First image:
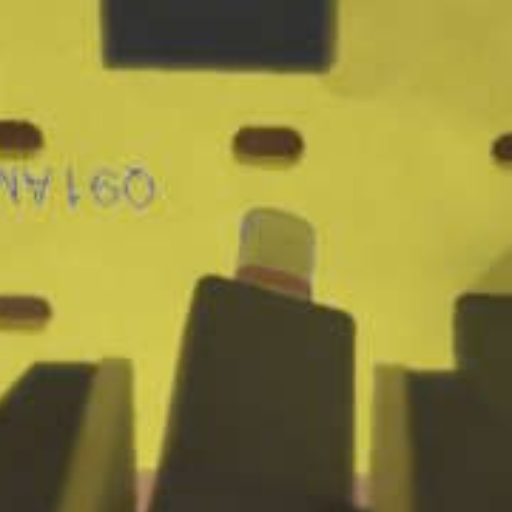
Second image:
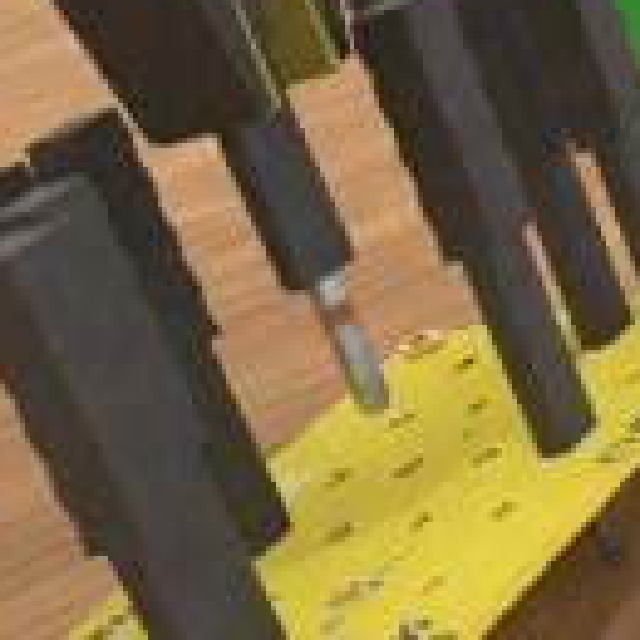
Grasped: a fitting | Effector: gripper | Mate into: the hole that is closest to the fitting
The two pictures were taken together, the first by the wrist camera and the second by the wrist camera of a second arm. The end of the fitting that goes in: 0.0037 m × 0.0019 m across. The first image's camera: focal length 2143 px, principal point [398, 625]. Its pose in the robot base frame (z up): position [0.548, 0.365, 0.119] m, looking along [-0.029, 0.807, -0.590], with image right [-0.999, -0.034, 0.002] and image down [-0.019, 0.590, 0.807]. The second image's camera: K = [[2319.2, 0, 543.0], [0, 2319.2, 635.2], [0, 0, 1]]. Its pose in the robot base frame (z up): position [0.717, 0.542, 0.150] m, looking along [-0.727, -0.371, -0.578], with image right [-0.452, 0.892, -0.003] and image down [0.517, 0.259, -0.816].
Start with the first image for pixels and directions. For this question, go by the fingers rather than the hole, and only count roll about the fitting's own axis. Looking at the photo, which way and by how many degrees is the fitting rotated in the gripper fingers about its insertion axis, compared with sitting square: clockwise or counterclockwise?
clockwise, 15°

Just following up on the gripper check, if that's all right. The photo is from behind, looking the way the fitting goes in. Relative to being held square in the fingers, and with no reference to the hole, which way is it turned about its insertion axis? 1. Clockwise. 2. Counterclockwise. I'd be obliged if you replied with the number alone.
1

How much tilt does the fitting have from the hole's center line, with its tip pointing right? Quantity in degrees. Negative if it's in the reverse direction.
0

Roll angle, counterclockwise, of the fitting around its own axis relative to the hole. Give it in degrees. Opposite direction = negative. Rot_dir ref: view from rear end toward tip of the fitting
-15

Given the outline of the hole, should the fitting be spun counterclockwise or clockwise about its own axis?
counterclockwise
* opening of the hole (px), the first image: [267, 147]
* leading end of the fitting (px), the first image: [279, 220]
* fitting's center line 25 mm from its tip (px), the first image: [259, 434]
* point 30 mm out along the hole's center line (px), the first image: [241, 366]
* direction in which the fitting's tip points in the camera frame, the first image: [-0.02, -0.50, 0.86]
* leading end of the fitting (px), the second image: [379, 410]
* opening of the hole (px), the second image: [419, 521]
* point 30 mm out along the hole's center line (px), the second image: [296, 238]
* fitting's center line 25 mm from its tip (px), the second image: [274, 168]
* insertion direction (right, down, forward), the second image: [0.36, 0.85, 0.38]
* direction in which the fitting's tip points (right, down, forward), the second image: [0.36, 0.85, 0.38]
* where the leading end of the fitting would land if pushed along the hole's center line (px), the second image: [424, 516]
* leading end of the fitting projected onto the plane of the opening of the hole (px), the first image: [286, 148]
